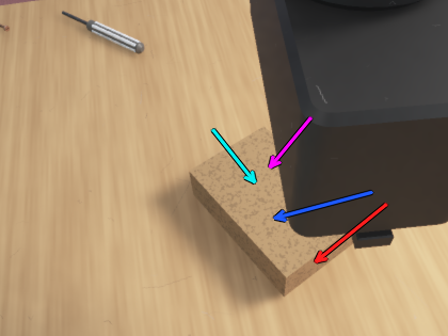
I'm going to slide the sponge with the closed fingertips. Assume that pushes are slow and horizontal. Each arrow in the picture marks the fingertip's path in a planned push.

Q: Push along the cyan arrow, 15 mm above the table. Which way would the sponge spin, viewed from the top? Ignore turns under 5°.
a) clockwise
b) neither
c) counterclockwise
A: b

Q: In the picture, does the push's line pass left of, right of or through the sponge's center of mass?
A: Through it

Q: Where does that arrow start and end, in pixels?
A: From (213, 130) to (254, 181)
